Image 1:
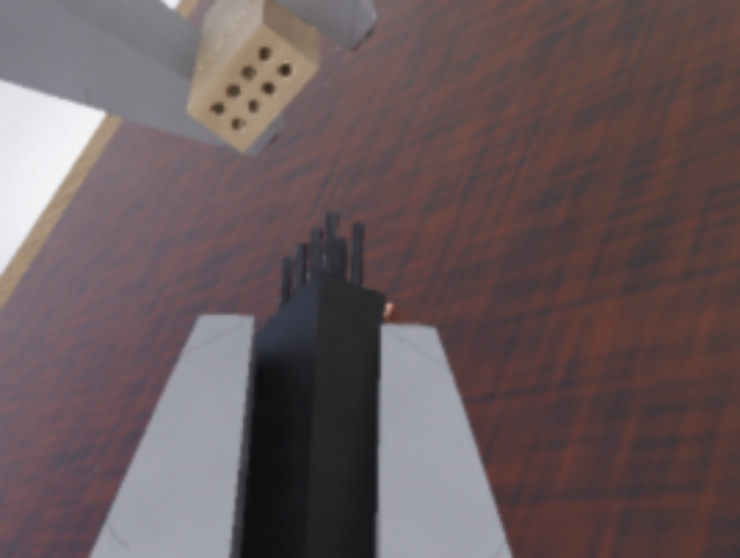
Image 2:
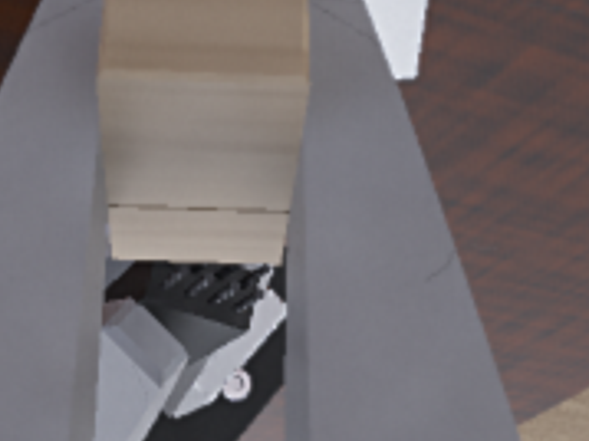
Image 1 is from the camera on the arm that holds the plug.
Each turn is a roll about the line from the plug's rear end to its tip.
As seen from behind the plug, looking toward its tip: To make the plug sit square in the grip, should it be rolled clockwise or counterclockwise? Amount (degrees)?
counterclockwise, 28°
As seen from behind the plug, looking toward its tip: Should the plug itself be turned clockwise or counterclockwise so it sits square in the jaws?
counterclockwise
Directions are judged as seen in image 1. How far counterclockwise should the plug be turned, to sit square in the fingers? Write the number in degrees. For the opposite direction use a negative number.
28
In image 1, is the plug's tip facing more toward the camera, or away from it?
away
